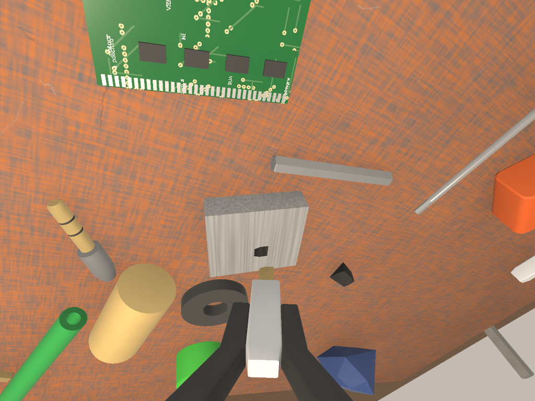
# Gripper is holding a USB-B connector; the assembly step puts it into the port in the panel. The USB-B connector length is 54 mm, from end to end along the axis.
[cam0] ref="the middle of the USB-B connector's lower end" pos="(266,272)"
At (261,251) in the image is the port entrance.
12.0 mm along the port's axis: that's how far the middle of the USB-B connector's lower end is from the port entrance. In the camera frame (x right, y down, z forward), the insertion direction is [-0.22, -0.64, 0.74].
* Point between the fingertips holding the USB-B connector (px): (265,314)
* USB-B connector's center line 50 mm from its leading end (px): (263,358)
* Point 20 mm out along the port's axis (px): (269,282)
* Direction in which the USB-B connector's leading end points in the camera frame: [0.02, -0.39, 0.92]
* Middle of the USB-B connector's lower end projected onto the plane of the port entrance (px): (261,254)
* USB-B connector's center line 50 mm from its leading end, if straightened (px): (294,377)
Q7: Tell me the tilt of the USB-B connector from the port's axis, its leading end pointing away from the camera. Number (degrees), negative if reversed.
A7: 20
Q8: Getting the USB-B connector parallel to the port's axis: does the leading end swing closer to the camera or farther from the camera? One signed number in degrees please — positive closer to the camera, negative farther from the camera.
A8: 20
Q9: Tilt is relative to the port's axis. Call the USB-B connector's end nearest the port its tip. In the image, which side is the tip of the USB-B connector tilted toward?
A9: Right
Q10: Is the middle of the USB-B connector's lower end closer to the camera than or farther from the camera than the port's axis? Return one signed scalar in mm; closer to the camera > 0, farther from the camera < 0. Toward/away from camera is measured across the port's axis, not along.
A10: -3
